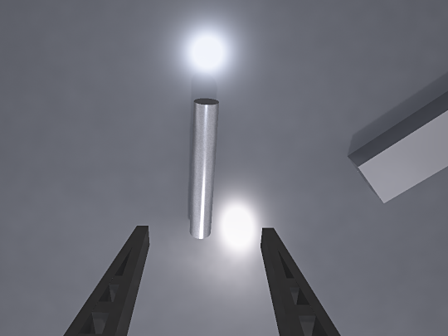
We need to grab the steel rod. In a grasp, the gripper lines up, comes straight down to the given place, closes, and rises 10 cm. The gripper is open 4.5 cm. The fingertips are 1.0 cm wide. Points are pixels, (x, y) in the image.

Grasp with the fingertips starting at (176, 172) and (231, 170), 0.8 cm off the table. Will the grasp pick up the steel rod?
Yes.
